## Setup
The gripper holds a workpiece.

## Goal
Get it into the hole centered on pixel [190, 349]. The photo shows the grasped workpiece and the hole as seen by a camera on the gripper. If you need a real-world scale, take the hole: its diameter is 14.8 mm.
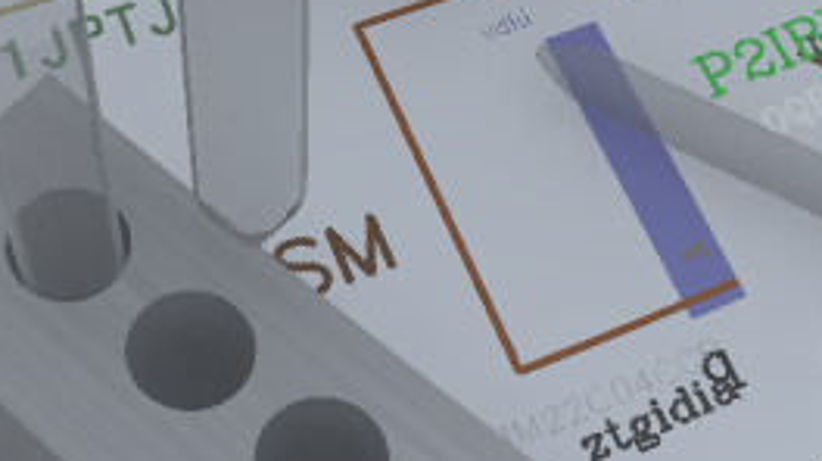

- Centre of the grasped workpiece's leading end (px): (251, 237)
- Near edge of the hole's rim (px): (192, 411)
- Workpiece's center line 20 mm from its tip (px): (248, 140)
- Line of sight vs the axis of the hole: 21 deg
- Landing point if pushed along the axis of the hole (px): (251, 242)
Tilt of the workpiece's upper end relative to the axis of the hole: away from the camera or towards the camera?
Away
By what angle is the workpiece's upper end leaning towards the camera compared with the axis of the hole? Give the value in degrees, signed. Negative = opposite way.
-7
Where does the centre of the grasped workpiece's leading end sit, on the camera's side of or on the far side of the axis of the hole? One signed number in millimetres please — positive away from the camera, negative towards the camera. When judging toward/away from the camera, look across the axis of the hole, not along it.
+13
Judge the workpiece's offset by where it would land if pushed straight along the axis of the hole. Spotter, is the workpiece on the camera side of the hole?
No
